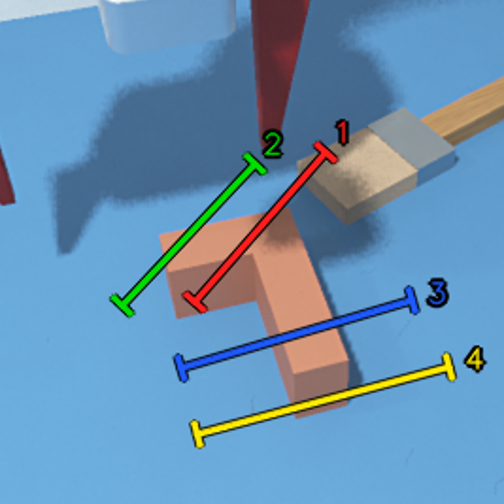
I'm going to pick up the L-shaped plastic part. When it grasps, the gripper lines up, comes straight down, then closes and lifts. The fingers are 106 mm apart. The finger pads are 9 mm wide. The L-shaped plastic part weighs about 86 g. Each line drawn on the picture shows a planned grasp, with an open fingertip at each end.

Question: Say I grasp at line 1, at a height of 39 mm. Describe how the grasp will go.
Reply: The fingers miss it, and close on air.
